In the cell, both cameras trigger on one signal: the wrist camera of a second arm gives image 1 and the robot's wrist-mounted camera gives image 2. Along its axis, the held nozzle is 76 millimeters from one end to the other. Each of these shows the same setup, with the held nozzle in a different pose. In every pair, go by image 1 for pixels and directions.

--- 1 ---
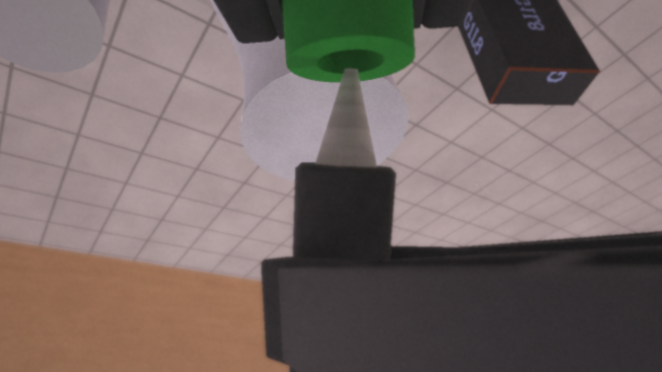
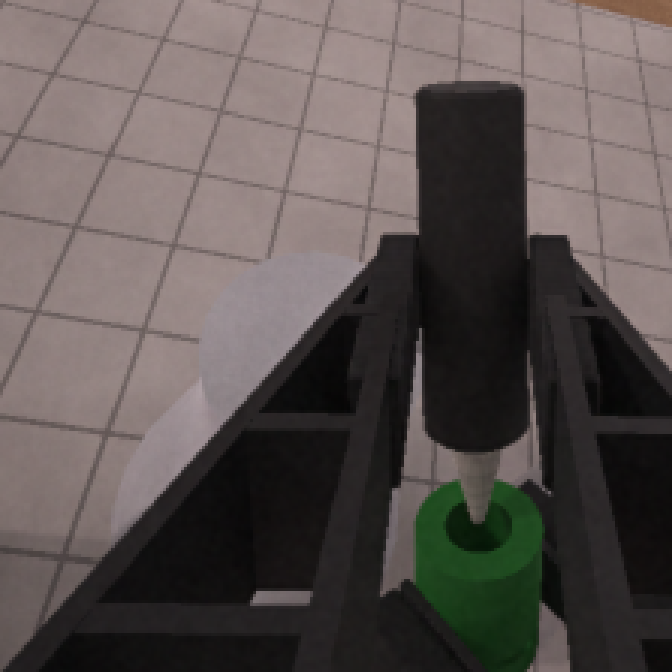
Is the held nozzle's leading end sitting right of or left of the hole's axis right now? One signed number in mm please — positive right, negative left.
0.0
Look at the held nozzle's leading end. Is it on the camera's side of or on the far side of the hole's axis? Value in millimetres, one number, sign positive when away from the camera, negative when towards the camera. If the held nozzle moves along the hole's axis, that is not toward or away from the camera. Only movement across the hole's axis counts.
0.1
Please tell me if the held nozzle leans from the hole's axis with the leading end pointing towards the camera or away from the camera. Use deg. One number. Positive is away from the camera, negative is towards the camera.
-9
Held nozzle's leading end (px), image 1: (351, 69)

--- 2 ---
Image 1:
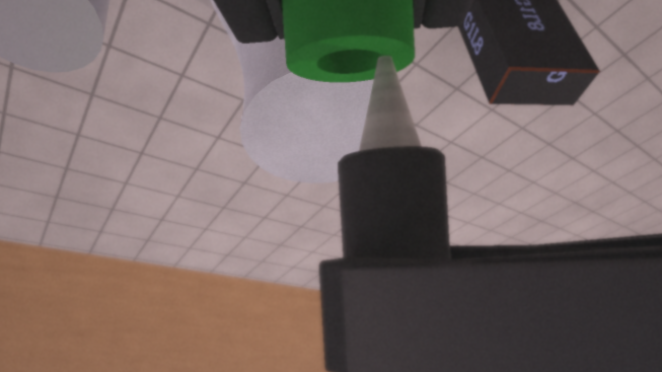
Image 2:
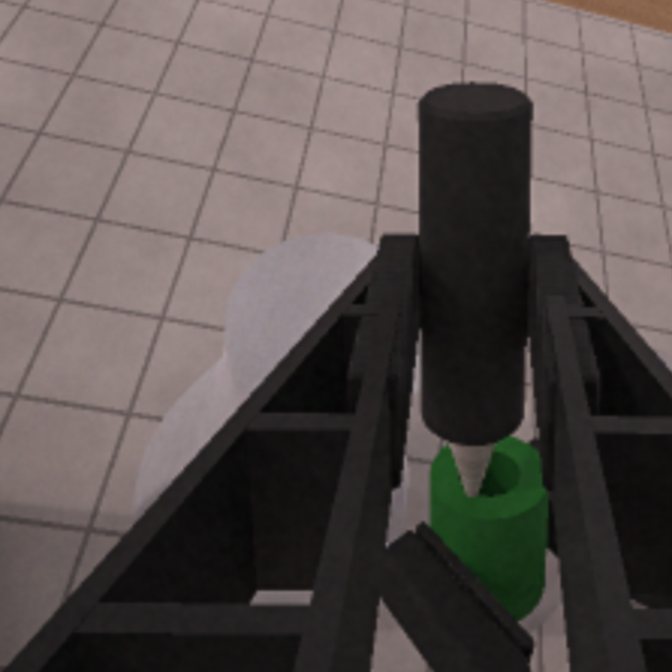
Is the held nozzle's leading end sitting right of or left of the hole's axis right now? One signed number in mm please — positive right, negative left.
6.0
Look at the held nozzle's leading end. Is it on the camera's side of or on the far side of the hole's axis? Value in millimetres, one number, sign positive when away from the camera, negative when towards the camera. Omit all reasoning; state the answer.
-1.2
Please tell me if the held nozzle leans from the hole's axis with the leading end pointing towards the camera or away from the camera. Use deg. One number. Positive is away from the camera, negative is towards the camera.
0
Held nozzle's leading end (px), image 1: (384, 58)

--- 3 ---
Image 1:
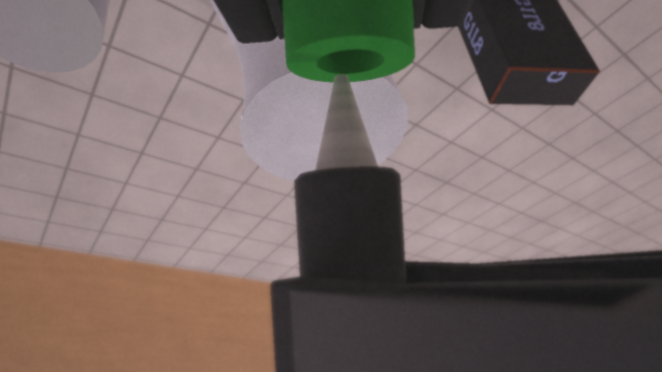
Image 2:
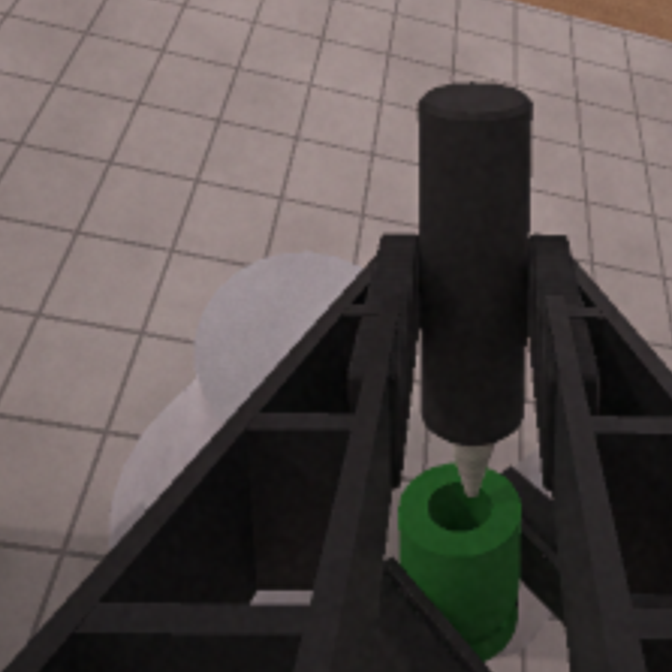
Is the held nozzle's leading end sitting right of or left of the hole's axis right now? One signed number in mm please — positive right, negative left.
-1.7
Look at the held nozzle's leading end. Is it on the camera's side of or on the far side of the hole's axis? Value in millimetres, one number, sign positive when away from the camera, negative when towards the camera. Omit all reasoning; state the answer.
-1.4
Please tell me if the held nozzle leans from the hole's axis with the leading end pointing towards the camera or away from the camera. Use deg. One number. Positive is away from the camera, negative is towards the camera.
0
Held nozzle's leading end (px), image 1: (341, 76)

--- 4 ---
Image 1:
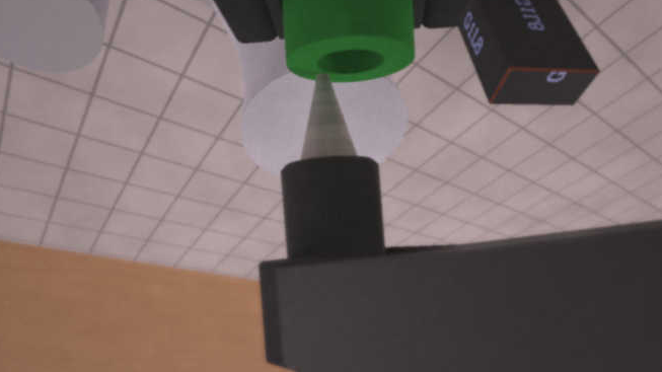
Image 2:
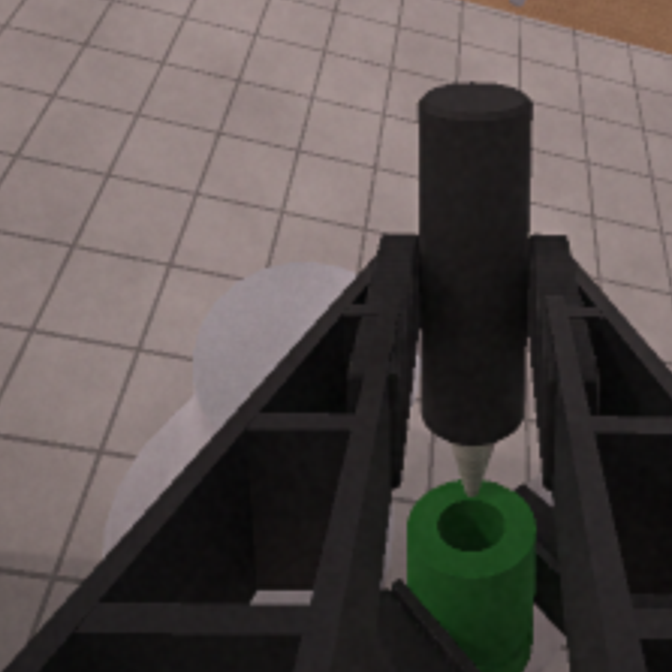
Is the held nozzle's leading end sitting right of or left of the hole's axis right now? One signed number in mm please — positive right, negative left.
-5.2
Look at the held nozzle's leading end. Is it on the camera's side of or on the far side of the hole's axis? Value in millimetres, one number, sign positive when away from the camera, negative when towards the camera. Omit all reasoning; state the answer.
5.4
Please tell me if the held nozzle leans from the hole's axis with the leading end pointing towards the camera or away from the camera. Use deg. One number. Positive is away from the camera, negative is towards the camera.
1
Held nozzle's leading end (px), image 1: (322, 75)

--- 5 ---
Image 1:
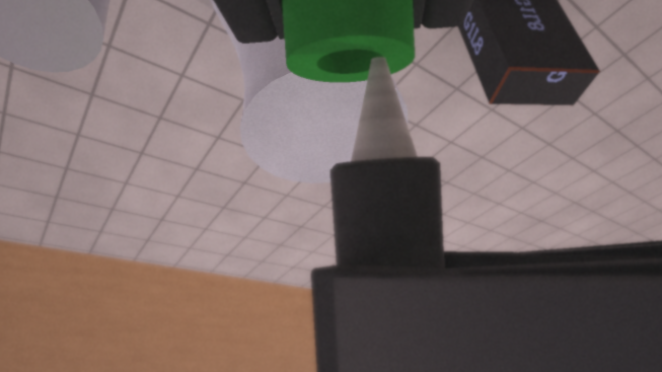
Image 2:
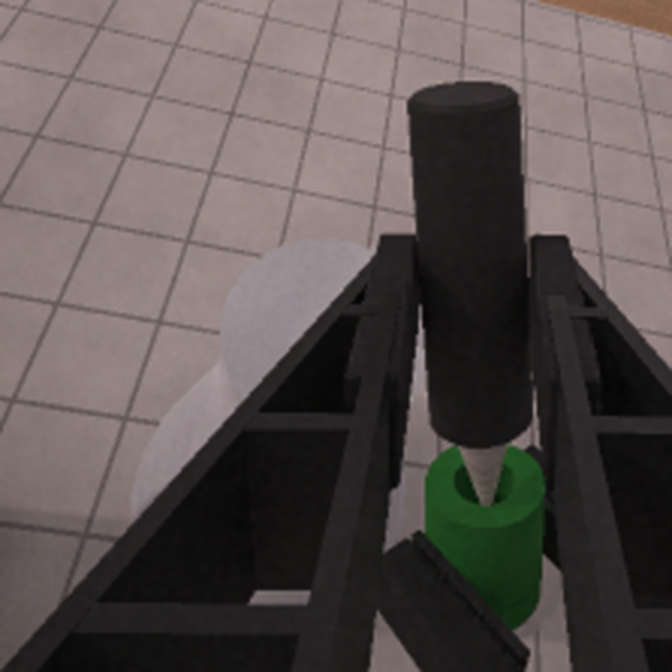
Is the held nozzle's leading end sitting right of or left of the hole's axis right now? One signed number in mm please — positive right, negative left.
4.8
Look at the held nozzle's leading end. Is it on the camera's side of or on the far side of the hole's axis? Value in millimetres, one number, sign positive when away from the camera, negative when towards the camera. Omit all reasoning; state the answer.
-4.8
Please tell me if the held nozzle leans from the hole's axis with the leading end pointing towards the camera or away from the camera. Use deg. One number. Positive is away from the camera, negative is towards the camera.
-5
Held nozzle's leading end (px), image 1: (378, 59)
